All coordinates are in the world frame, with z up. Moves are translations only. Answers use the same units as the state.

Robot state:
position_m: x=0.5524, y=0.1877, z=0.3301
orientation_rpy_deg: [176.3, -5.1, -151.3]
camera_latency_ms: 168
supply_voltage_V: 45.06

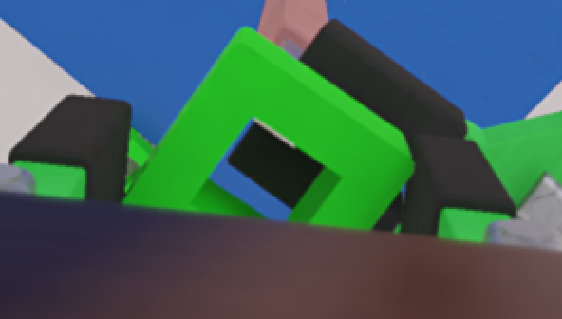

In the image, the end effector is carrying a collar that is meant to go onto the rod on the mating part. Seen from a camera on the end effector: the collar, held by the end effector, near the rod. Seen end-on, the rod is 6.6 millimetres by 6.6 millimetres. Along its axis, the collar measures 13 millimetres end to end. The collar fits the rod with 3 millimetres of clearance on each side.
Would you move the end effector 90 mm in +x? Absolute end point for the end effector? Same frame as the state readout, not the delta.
x=0.6424, y=0.1877, z=0.3301

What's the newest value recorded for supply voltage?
45.06 V
